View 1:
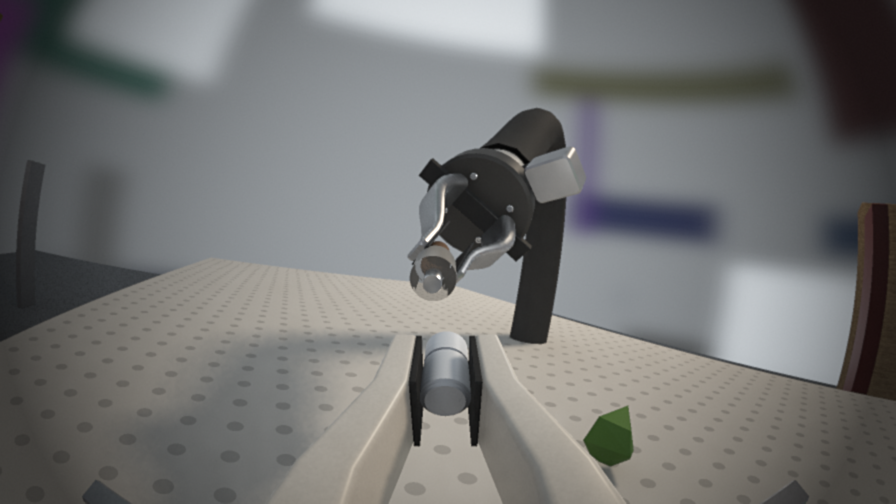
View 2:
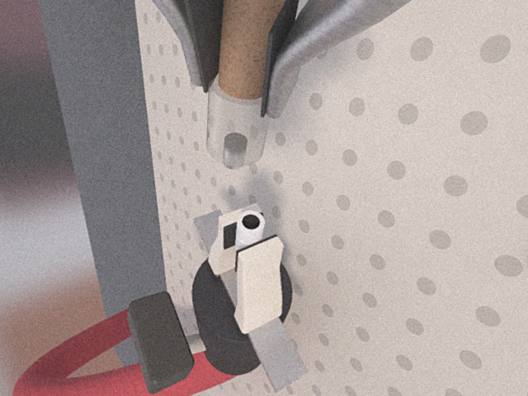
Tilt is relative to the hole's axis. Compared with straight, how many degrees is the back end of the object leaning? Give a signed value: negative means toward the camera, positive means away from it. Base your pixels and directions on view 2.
+2°

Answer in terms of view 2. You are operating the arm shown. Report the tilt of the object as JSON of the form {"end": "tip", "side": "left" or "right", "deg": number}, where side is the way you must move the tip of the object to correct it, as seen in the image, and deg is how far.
{"end": "tip", "side": "right", "deg": 3}

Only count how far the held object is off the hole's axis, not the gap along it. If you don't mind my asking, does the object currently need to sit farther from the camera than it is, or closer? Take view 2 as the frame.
closer

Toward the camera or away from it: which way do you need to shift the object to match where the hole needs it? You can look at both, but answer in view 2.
Toward

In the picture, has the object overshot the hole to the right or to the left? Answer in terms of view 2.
It has overshot to the left.
